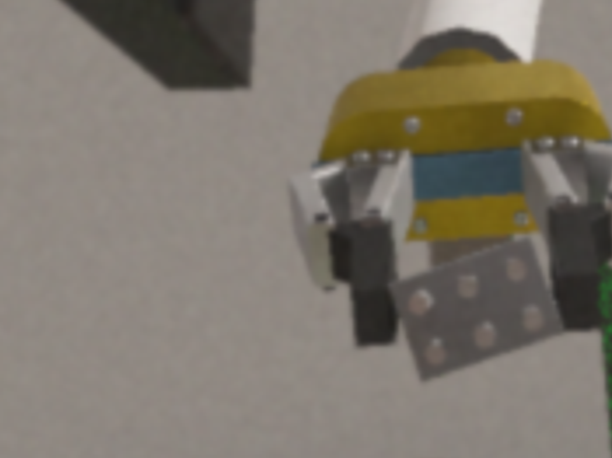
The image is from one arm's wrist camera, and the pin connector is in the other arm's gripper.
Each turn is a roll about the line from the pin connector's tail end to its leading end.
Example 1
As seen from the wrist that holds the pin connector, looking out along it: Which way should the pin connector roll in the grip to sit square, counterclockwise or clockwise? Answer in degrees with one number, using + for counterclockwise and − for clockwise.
15
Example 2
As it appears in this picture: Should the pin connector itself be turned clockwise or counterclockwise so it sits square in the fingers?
Clockwise
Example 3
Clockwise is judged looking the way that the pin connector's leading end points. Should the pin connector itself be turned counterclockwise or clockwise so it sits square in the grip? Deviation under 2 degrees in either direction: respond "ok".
Counterclockwise
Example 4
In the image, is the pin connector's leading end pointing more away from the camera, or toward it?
Toward
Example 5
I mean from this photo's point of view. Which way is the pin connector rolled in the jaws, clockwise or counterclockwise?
Counterclockwise
